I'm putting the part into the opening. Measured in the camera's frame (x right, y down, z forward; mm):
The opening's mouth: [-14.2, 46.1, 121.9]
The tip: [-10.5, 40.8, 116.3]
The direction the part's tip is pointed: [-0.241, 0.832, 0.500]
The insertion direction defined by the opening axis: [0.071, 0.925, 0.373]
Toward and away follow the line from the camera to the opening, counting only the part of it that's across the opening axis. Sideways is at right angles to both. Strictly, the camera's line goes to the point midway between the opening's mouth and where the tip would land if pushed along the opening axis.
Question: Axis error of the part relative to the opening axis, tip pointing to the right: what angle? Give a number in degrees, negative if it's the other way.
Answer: -15.9

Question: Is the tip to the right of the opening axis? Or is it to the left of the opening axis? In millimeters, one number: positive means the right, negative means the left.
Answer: 3.5

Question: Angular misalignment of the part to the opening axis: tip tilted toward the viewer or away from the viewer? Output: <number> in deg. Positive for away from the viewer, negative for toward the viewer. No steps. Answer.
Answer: 12.5

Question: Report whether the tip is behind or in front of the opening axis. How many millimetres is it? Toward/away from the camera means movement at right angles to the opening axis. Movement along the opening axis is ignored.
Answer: 3.9 mm in front
